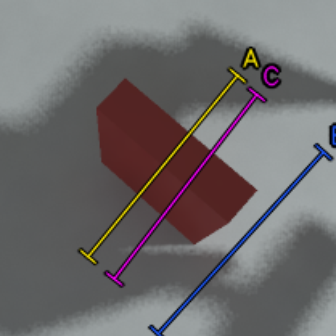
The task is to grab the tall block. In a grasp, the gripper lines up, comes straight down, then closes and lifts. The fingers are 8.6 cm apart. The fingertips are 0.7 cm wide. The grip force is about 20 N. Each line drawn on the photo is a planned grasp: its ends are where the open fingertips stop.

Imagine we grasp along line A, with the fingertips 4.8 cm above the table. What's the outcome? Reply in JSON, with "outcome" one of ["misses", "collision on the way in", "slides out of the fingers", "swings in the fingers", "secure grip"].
{"outcome": "secure grip"}
